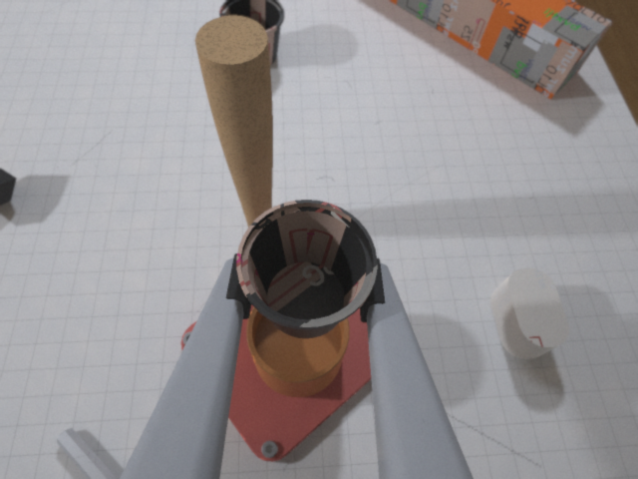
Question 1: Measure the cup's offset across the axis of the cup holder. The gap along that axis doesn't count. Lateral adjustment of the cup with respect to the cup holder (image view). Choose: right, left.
Left

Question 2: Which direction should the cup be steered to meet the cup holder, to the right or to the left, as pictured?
It should be steered to the left.

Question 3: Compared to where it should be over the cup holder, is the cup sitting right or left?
right

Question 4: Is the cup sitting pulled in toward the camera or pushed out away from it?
Pushed out away from the camera, 2.7 mm.
